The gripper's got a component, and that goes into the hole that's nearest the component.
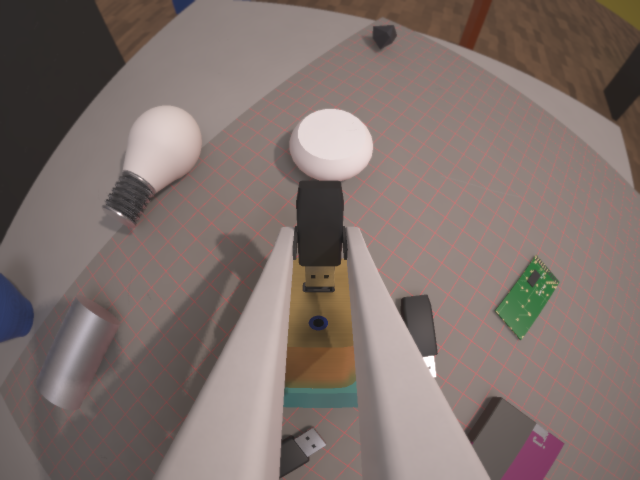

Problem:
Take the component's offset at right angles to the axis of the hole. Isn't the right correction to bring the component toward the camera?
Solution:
No
